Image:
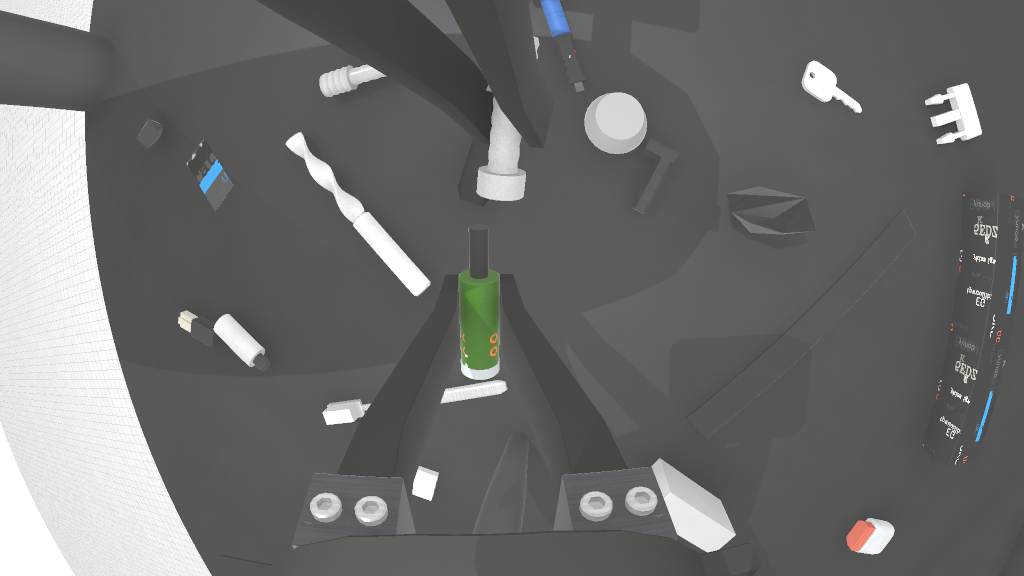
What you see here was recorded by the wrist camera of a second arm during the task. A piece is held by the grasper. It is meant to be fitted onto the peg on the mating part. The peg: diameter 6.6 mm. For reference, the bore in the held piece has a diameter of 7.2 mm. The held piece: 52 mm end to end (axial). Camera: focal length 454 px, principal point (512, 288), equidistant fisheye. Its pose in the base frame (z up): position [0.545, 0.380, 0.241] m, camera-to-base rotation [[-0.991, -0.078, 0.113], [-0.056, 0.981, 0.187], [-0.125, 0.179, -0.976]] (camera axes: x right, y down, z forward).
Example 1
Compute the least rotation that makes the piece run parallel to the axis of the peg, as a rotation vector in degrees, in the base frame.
[1, 1, 4]

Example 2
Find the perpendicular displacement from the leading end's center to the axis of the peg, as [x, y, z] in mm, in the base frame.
[5.7, 1.7, 6.7]

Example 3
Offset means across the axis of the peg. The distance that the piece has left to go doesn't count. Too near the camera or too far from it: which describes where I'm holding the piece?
Too far from it.

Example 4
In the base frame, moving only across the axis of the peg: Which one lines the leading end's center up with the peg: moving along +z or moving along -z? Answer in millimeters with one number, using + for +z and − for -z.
6.7

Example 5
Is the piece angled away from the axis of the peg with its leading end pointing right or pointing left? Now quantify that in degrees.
4.2° left

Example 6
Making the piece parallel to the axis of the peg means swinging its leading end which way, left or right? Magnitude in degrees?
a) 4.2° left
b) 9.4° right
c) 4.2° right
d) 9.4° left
c

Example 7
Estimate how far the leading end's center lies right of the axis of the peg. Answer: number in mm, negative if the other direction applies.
6.9

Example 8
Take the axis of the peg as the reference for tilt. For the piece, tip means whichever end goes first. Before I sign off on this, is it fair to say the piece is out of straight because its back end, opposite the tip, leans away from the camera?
No

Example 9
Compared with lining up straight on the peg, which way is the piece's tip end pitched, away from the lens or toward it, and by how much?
Away from the lens, 2.2°

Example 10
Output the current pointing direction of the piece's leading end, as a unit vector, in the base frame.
[0.08, 0.96, -0.27]

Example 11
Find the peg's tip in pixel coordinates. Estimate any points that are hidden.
(478, 227)

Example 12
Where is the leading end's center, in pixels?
(500, 194)

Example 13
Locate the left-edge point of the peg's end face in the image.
(468, 227)

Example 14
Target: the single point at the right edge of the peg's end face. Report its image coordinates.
(489, 227)

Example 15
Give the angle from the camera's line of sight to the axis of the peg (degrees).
72.5

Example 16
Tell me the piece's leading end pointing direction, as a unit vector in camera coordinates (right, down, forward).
[-0.10, 0.89, 0.45]

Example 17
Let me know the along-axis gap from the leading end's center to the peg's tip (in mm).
9.6

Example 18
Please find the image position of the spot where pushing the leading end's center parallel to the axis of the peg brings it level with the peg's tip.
(499, 222)

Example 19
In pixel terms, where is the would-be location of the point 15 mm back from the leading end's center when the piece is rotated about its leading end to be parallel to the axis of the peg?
(500, 149)

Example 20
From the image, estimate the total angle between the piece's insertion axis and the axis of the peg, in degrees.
4.7
